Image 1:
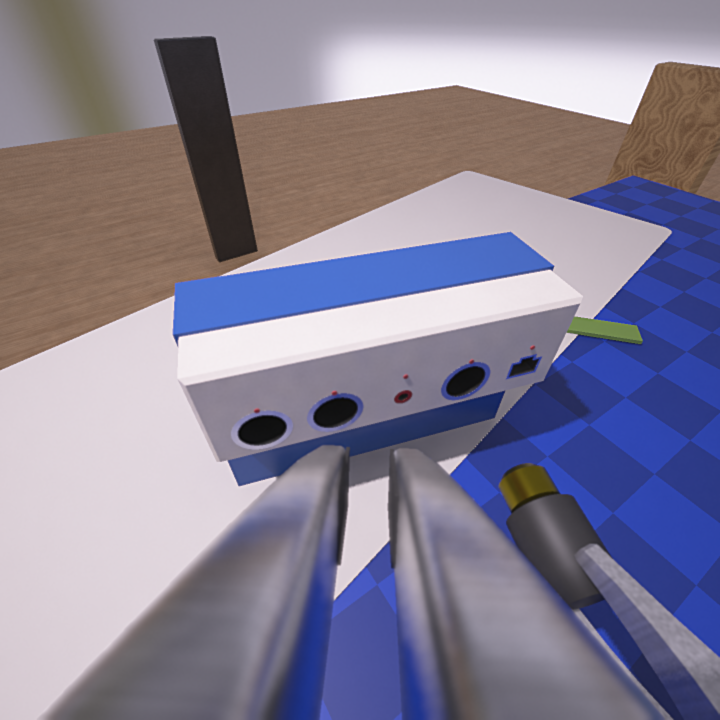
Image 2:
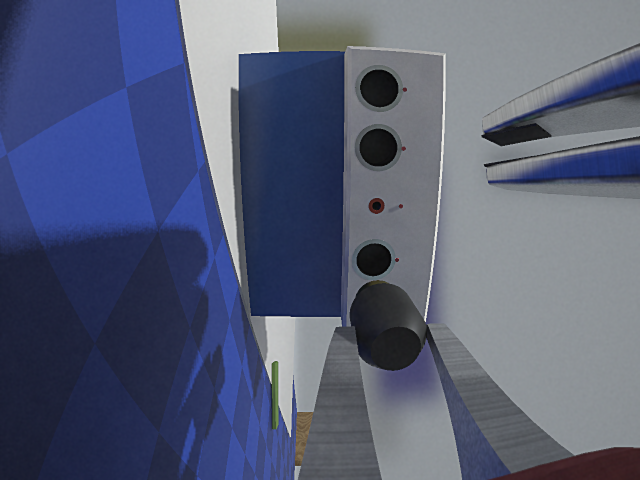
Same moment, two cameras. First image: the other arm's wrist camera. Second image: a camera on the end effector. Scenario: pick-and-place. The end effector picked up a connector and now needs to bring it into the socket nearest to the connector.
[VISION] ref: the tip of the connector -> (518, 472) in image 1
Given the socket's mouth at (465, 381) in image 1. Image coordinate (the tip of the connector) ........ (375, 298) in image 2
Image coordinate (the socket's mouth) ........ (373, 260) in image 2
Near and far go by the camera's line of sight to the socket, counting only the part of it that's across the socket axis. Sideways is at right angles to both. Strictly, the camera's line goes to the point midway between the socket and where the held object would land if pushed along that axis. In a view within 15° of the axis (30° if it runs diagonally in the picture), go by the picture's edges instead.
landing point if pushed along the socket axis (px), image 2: (363, 260)
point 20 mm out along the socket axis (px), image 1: (492, 420)
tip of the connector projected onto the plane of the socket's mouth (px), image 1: (463, 390)
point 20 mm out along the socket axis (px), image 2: (380, 277)
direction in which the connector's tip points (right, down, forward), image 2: [-0.01, -0.22, 0.98]
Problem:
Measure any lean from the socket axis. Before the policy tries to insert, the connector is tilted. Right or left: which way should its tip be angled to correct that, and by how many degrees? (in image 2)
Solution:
Right, 2 degrees
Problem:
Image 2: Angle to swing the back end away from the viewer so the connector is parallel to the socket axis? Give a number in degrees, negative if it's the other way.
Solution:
6
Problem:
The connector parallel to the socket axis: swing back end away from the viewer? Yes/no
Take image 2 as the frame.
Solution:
yes
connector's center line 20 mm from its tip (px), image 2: (384, 320)
